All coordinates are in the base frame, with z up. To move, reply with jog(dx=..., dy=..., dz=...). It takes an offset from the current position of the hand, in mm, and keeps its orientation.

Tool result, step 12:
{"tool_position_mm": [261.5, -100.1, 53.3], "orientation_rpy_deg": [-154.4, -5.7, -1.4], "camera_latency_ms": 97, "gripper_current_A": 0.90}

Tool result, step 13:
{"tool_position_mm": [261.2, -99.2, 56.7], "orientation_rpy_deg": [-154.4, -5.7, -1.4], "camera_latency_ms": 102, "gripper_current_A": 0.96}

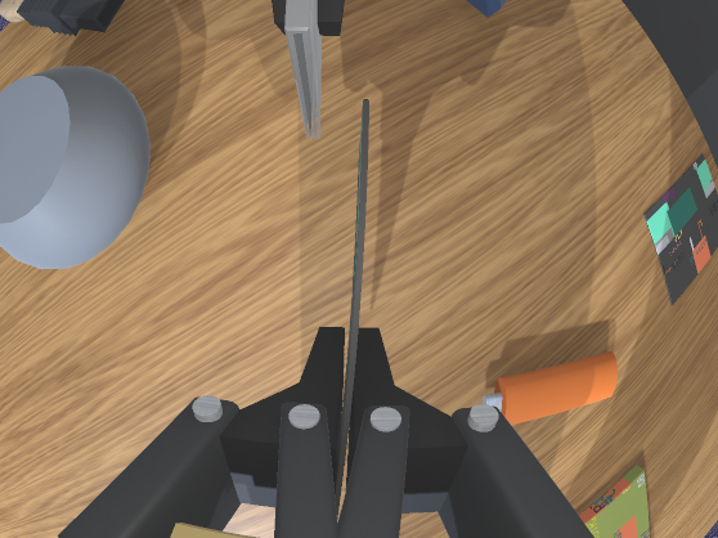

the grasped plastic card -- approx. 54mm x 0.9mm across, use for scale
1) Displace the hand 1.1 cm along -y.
jog(dx=0.0, dy=-11.0, dz=0.0)
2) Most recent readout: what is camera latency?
102 ms
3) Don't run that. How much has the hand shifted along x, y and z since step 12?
[-0.3, 0.9, 3.4]
